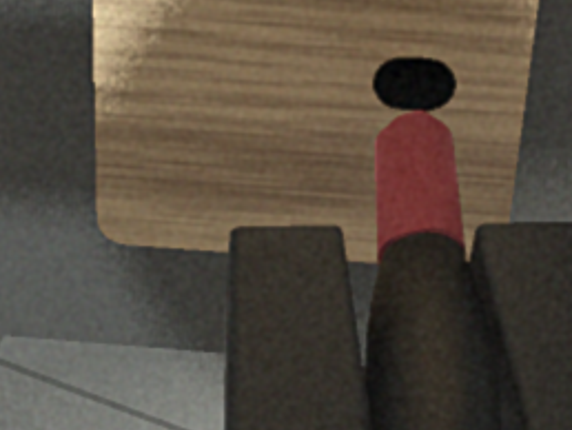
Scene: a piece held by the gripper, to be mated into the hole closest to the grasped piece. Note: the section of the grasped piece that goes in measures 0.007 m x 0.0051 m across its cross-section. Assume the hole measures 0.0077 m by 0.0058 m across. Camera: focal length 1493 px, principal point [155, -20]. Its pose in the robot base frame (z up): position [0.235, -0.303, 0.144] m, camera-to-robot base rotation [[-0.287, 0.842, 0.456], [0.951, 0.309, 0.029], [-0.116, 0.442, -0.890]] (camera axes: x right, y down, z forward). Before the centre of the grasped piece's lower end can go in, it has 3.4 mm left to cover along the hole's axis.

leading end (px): [412, 125]
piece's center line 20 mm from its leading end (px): [421, 260]
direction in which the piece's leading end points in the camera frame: [0.12, -0.44, 0.89]
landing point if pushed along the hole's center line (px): [411, 106]

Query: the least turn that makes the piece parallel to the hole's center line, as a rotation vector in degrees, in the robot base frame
[0, 0, 0]

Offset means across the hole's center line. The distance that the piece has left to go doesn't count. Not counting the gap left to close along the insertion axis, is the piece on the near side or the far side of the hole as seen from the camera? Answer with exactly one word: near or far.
far

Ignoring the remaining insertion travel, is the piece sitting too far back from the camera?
Yes.

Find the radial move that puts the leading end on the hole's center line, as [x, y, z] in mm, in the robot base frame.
[-2.3, -0.6, 0.0]

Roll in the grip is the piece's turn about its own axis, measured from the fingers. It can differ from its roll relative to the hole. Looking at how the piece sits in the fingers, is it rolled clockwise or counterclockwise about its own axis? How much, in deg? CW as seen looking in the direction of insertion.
21° counterclockwise

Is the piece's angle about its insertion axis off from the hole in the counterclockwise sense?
Yes.

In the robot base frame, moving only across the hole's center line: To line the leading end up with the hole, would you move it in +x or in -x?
-x

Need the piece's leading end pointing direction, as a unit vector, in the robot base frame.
[0.00, 0.00, -1.00]

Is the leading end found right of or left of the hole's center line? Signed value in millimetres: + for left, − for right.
0.4

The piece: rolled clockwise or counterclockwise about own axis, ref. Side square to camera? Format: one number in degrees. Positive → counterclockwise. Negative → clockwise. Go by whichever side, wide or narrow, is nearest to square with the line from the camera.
14
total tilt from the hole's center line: 0°
